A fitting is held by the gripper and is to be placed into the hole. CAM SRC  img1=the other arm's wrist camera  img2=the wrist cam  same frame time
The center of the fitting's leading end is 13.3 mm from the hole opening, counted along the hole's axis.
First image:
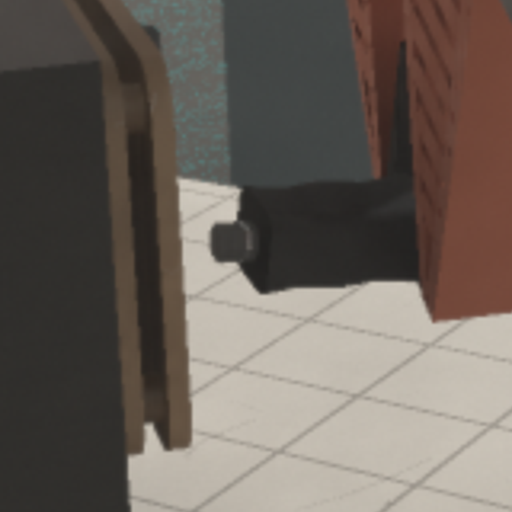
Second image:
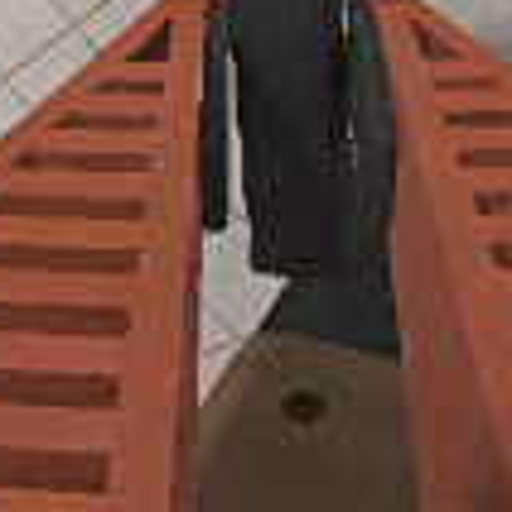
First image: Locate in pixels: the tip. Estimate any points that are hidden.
[215, 243]
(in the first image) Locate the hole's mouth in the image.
[105, 204]
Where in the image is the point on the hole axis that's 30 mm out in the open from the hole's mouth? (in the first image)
[355, 175]
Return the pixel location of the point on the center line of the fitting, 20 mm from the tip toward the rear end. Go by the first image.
[370, 230]
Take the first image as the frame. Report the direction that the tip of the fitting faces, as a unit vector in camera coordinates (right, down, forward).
[-0.96, 0.06, -0.26]
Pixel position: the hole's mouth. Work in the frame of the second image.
[304, 407]
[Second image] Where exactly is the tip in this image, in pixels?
[308, 283]
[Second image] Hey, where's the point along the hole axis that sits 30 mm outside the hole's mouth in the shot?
[313, 218]
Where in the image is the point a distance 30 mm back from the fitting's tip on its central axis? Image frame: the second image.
[289, 53]
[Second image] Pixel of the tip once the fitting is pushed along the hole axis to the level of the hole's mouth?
[304, 360]
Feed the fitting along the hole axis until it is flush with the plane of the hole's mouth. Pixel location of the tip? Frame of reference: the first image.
[105, 256]
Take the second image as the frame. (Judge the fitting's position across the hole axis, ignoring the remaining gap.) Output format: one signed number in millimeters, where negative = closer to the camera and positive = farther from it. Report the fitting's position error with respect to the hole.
8.0
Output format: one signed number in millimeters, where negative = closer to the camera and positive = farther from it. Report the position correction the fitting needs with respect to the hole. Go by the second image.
-8.0
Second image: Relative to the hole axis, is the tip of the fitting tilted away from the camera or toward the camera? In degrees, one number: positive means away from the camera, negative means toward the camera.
-7
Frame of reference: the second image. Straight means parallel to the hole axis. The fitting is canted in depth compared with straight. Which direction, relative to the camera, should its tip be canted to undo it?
Away from the camera
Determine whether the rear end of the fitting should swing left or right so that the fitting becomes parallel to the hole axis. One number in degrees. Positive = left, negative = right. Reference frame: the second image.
-6
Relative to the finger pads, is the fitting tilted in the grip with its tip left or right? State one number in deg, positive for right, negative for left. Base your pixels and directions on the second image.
5
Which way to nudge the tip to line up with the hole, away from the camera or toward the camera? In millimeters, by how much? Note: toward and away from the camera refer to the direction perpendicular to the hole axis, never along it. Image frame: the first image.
Toward, 5.2 mm
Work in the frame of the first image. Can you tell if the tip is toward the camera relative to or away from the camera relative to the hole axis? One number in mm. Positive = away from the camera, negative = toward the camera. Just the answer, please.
5.2
